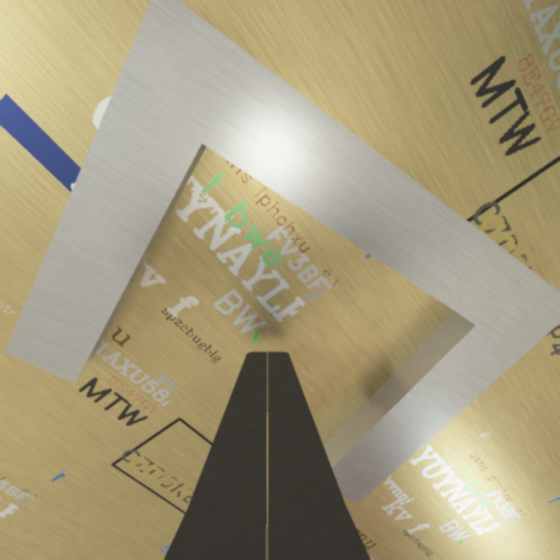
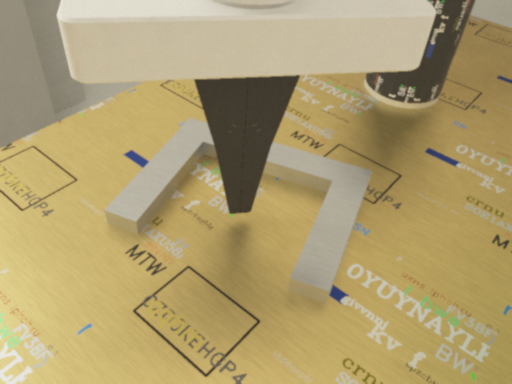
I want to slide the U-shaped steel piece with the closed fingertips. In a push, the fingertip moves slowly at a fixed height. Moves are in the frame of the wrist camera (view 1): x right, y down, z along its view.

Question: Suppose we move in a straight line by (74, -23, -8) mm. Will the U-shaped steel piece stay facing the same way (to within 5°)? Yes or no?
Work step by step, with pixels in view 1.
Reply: The push goes from (267, 357) to (507, 286).
In view 1, it goes mostly right.
The center of mass is at (313, 288).
The push's line passes below the center of mass.
Pushing right, below the center of mass, turns it counterclockwise.
Answer: No

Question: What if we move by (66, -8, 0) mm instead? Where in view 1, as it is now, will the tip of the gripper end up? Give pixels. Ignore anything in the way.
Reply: (467, 332)

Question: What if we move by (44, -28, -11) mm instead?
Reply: (414, 272)

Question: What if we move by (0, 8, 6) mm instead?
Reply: (268, 375)
